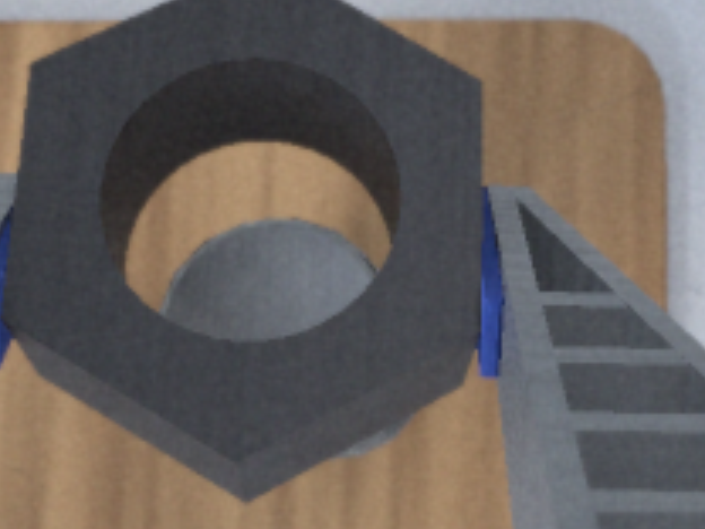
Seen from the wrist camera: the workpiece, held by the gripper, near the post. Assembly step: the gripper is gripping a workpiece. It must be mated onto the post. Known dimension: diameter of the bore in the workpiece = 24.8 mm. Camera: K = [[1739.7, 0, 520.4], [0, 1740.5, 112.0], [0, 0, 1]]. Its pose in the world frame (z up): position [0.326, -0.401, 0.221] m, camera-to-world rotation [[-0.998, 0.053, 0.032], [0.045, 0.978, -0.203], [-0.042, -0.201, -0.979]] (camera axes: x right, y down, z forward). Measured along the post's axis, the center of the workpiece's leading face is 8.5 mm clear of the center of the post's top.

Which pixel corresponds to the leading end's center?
[260, 265]
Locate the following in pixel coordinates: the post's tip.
[272, 334]
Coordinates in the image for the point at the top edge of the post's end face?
[275, 224]
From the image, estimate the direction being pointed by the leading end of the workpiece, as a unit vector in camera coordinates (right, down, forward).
[-0.10, 0.37, 0.92]
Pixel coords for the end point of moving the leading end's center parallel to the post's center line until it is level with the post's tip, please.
[276, 275]
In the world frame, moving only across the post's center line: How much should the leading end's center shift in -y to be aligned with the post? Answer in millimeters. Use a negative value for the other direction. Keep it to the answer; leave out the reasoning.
-6
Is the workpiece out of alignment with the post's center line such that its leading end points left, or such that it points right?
left
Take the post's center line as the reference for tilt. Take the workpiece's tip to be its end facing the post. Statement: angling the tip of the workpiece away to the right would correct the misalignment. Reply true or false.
true
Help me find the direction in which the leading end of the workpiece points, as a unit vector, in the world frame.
[0.15, 0.17, -0.97]
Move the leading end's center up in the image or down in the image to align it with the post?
down
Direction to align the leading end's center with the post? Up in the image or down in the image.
down
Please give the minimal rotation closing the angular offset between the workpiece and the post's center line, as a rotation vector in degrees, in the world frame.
[-10, 9, 0]
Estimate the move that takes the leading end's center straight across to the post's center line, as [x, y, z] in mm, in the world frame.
[0.5, 5.8, 0.0]
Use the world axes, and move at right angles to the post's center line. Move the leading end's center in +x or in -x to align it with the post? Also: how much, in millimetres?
1 mm +x
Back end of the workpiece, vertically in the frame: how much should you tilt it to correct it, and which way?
10°, down
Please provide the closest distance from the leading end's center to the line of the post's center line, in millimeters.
6
